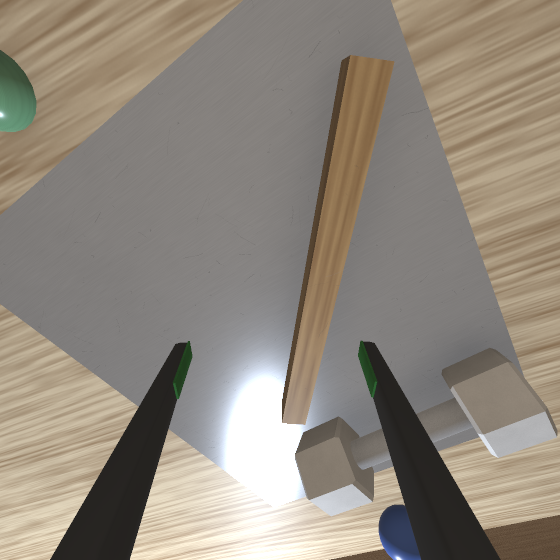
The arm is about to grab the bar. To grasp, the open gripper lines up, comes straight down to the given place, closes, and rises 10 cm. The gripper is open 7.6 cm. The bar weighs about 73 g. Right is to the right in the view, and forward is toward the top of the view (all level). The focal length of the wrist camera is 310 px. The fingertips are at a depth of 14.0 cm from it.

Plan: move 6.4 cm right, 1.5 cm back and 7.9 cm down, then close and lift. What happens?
A finger hits the bar on the way in.

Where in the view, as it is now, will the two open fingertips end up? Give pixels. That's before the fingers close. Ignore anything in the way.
(313, 286) and (421, 286)

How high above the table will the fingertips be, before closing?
1.0 cm

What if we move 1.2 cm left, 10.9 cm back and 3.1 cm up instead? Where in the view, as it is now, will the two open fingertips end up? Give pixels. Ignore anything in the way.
(183, 541) and (324, 539)

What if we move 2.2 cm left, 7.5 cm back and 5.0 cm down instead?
(191, 379) and (298, 379)
